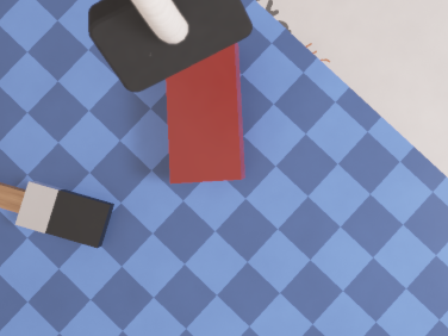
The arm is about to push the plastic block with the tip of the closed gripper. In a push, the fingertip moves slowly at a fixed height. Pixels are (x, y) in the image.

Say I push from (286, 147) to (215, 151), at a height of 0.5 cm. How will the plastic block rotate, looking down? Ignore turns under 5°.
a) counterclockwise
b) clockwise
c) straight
b
